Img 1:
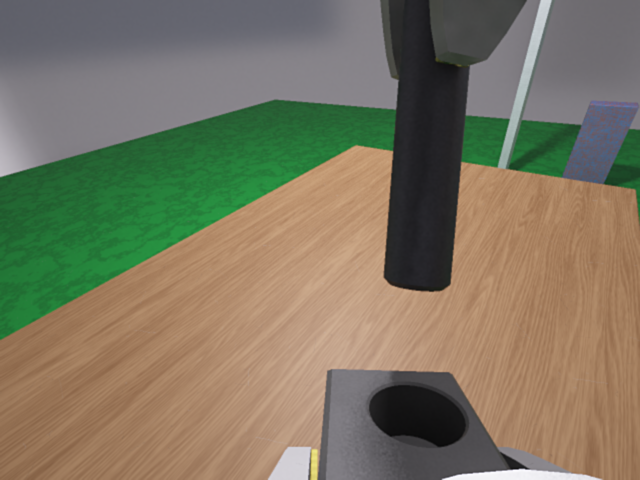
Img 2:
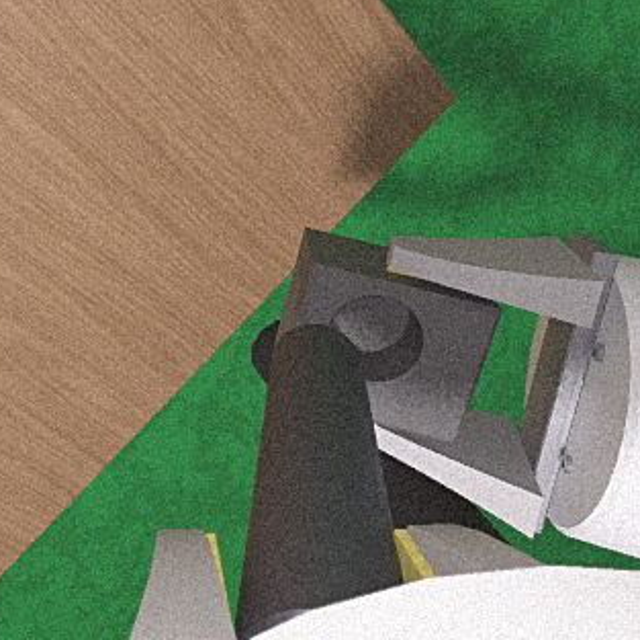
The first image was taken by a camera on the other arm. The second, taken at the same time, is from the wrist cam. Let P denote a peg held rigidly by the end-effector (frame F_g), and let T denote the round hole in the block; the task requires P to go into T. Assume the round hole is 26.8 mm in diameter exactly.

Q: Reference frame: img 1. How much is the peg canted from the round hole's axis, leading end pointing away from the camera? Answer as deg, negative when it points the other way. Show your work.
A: If it were straight, the peg would be seen about 74° from end-on
It's seen about 80° from end-on
Its rear end leans 80 - 74 = 6° farther from the camera, so its leading end points closer to the camera
Final answer: -6
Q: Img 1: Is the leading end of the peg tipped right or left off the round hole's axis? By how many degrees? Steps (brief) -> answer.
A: Leading end at [415, 285]
50 mm back along its center line: [427, 137]
If it were straight, that would be at [420, 134]
The difference has a component of 7.4 px right
At about 3.23 px/mm, that's 7.4 / 3.23 = 2.3 mm
Its rear end leans asin(2.3 / 50) = 3° that way, so its leading end points left
Final answer: 3° left
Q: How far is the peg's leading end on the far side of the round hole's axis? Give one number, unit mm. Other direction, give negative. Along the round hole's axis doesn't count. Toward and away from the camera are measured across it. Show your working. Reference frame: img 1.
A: Img 1: leading end at [415, 285], round hole at [415, 409]
Img 2: leading end at [316, 363], round hole at [375, 341]
Let g be the gap along the axis, d the offset away from img 1's camera, and s the offset to the right in img 1
s ≈ -1.3 mm
In img 1 it looks 37.6 mm out along the axis: 0.82 g + 0.57 d = 37.6
In img 2 it looks 1.5 mm out along the axis: 0.46 g - 0.64 d - 0.61 s = 1.5
Solving: g = 31.1 mm, d = 21.2 mm
Final answer: 21.2
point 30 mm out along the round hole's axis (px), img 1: [419, 310]
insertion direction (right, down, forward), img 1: [0.01, 0.99, 0.14]
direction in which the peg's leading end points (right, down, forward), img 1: [-0.06, 1.00, 0.06]
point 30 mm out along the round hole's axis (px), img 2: [396, 396]
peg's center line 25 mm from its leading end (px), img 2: [317, 411]
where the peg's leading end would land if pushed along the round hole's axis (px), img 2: [307, 311]
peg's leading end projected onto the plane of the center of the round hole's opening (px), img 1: [412, 370]
